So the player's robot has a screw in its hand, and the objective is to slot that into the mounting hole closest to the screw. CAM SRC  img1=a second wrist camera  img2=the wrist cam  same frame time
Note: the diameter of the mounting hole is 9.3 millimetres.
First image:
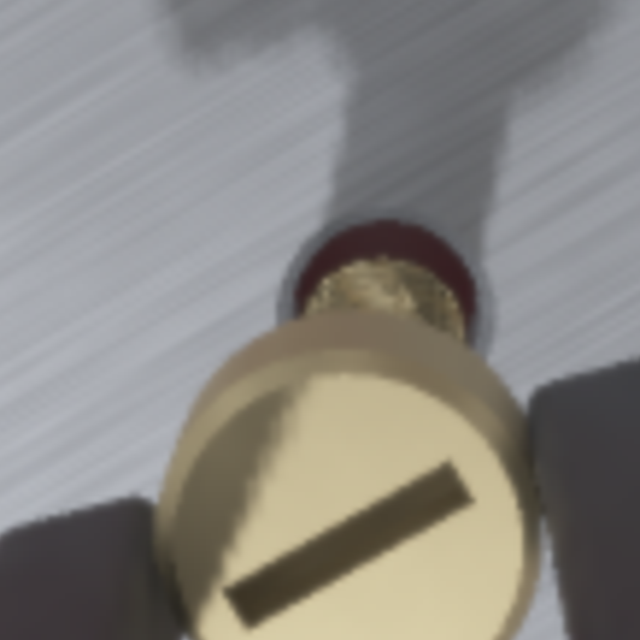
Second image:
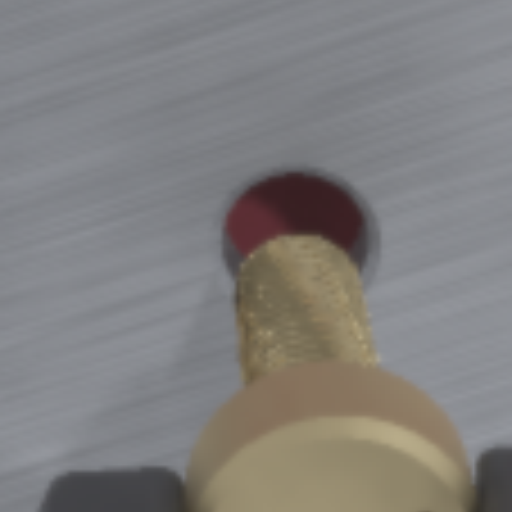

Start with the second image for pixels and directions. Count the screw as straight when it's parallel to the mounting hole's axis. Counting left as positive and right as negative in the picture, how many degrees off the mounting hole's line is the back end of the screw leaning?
-2°
